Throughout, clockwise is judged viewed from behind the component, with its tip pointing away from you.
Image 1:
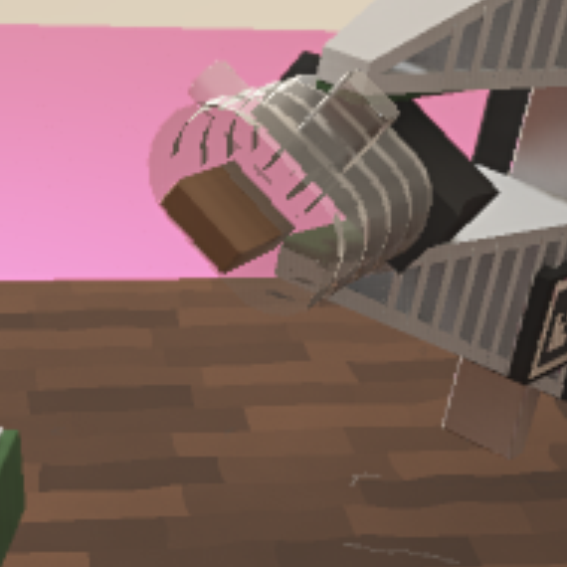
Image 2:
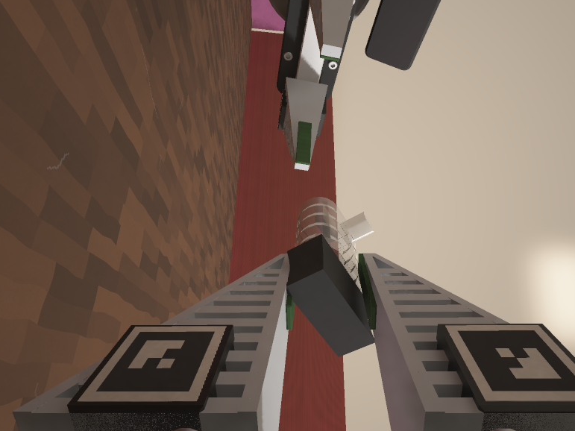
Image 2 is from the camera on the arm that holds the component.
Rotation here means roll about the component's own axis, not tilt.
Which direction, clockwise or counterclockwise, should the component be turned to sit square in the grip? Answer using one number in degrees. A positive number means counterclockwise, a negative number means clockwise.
-30
